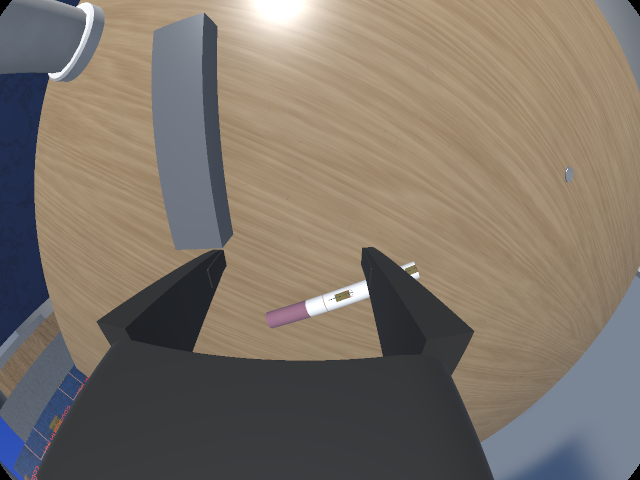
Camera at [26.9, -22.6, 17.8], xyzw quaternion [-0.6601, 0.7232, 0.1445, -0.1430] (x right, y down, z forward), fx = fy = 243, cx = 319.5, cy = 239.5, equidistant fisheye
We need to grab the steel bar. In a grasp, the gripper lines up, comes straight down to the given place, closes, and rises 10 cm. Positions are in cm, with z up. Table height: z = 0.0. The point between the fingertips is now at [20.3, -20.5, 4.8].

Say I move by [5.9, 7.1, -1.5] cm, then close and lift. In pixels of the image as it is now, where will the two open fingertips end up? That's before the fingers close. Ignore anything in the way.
[133, 181] and [236, 167]

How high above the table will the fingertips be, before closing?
3.3 cm

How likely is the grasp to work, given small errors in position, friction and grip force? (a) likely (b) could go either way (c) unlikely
c

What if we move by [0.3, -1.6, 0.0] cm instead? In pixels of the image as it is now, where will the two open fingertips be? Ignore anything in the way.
[247, 251] and [387, 248]

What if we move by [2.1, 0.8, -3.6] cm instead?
[225, 211] and [341, 207]

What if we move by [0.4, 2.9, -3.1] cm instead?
[204, 236] and [314, 234]

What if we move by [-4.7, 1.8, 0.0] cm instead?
[220, 315] and [335, 317]

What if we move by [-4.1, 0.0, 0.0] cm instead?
[240, 308] and [361, 307]

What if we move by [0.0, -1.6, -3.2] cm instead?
[260, 235] and [375, 233]

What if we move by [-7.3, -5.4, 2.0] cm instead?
[320, 356] and [434, 346]
